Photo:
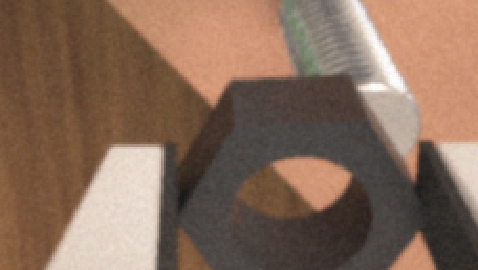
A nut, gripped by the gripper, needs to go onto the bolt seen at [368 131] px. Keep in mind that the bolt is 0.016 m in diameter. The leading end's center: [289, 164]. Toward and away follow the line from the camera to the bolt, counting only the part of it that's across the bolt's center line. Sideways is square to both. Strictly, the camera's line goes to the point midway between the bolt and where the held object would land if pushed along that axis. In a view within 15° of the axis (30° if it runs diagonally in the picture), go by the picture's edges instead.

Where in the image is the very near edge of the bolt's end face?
[356, 91]
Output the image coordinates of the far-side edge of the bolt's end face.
[380, 169]
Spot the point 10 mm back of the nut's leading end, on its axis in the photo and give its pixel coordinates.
[297, 203]
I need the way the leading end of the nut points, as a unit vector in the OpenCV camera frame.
[0.12, -0.41, 0.91]
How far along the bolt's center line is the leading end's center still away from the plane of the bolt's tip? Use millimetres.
15 mm
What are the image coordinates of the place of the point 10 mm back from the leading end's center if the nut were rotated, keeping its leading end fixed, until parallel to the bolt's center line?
[300, 208]
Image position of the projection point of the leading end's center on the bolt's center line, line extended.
[392, 189]
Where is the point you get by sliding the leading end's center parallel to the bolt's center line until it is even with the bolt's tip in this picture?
[275, 108]
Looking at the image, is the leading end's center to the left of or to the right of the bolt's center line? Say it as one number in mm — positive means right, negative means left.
-12
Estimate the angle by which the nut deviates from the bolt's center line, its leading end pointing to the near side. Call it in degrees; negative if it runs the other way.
-5
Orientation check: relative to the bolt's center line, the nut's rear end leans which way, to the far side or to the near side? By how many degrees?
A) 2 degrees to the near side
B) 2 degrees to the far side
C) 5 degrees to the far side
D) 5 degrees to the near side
D
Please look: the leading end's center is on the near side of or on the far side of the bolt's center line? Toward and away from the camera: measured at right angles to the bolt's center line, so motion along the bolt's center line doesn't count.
near side
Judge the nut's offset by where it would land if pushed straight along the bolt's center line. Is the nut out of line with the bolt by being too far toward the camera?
Yes
